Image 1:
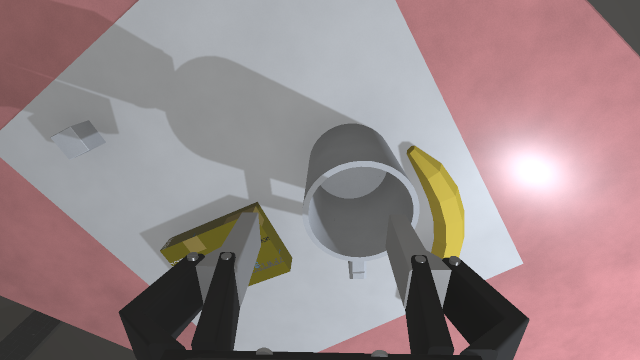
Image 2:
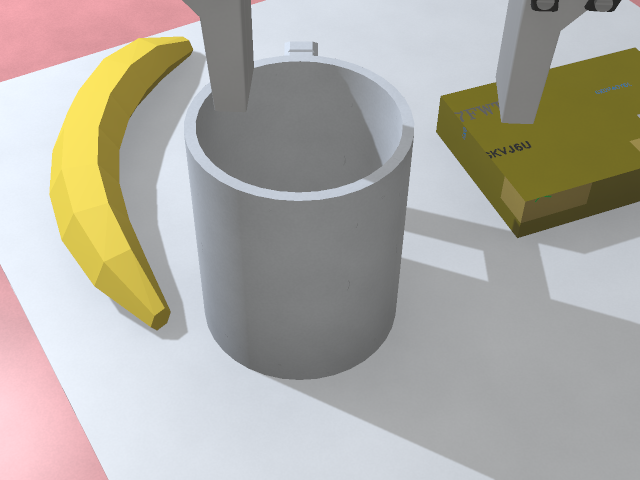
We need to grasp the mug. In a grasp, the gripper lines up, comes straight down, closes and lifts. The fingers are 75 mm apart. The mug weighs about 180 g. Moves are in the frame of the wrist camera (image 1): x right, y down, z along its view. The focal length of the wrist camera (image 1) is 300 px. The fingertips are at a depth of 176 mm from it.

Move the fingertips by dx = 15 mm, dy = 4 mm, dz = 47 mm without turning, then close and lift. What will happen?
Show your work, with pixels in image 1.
Open fingertips: (293, 224) and (393, 225)
Their height above the table: 49 mm
Way in: clear.
The fingers overlap it by 35 mm from their tips.
Width at the pads: 53 mm
Once gripped, the pads press on it head-on.
Weight: about 180 g
Center of mass: (353, 189), 22 mm horizontally from the middle of where it's gripped
The pads can hold that.
Answer: It's held firmly, and lifts cleanly.

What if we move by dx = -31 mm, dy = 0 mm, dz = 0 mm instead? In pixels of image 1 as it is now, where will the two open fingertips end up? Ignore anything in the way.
(207, 229) and (334, 231)

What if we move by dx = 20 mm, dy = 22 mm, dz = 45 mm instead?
(298, 249) and (400, 250)

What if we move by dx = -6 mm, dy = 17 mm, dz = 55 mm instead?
(266, 240) and (363, 241)

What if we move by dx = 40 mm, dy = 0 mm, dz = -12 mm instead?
(328, 233) and (465, 235)

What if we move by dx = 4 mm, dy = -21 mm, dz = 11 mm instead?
(269, 193) and (388, 194)

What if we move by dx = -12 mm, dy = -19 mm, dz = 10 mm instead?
(244, 196) and (364, 198)

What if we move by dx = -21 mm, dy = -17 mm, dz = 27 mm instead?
(236, 198) and (347, 199)
